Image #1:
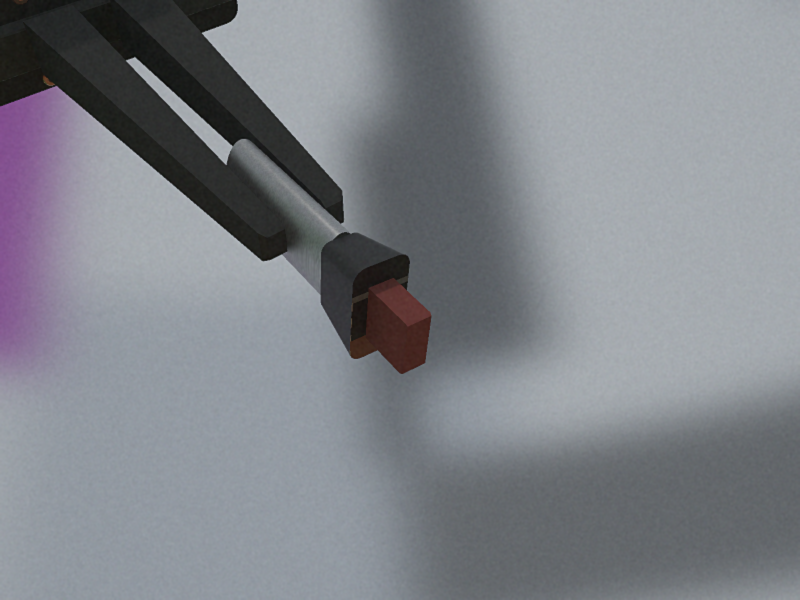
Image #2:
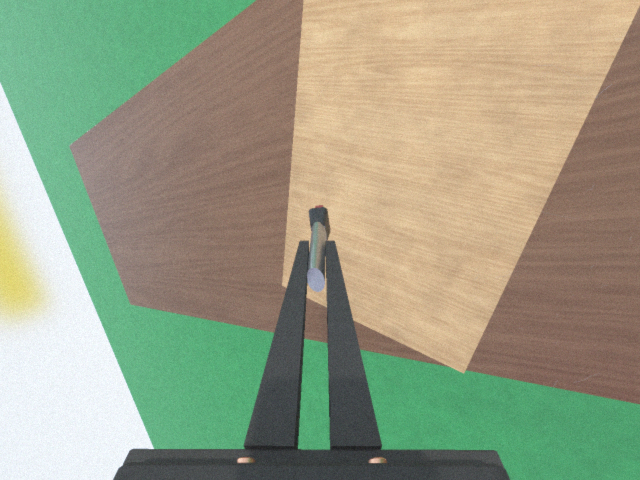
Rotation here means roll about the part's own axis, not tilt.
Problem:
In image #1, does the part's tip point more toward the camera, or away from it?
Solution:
toward
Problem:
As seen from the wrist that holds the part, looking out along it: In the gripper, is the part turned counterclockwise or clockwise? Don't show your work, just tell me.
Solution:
counterclockwise
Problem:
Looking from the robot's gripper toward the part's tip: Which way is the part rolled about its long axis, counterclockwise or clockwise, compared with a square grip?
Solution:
counterclockwise
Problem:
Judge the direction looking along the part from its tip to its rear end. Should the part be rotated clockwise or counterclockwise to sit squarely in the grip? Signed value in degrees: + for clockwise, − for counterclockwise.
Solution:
-8
